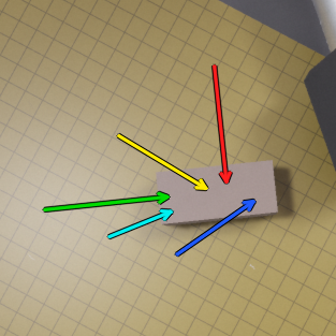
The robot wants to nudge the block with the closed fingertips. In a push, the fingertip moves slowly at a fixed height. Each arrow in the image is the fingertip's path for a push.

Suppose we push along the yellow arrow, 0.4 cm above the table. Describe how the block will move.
It slides, and turns counterclockwise by about 20° (seen from above).
